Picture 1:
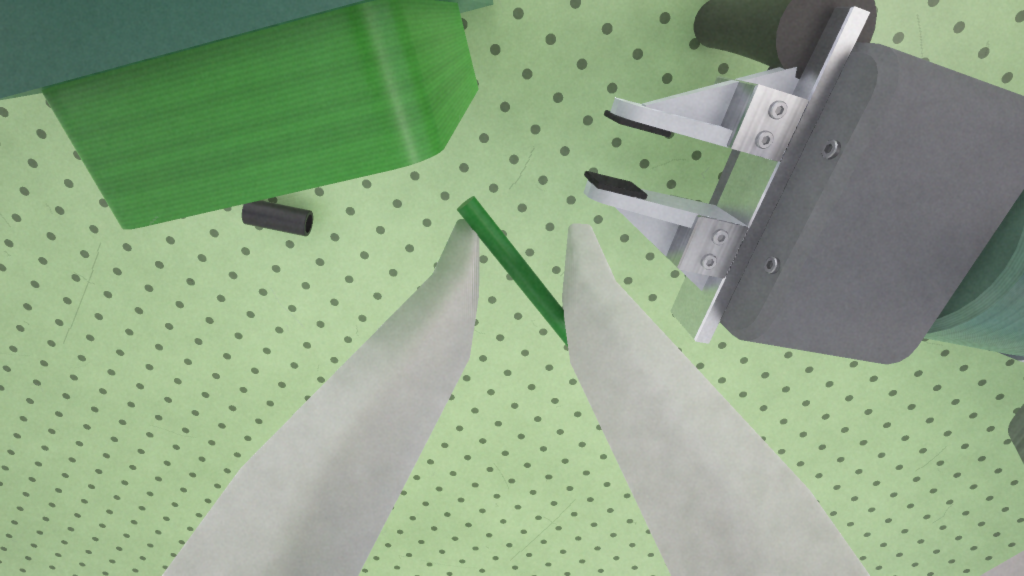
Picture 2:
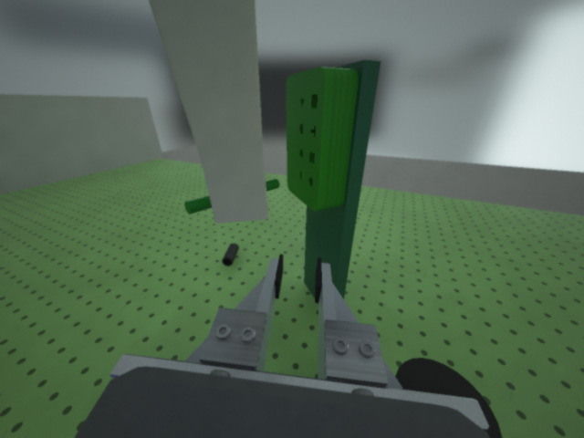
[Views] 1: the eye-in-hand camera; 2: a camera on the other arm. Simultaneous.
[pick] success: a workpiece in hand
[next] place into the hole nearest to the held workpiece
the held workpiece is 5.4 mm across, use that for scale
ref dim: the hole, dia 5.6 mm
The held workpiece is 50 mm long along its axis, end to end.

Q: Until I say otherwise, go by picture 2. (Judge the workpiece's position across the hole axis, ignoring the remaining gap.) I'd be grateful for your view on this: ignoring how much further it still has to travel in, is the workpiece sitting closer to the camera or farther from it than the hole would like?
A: closer
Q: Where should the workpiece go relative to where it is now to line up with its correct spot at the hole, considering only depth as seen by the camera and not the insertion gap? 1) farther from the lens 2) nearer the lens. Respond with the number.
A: 1
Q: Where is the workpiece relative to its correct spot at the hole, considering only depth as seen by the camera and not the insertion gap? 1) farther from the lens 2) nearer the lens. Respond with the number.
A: 2
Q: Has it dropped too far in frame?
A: No
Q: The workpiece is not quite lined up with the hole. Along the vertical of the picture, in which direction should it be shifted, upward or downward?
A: Downward
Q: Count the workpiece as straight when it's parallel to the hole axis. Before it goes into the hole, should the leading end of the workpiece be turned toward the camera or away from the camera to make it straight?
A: toward
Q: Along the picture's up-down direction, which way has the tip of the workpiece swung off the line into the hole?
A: Upward
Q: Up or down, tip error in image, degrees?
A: Up 6°
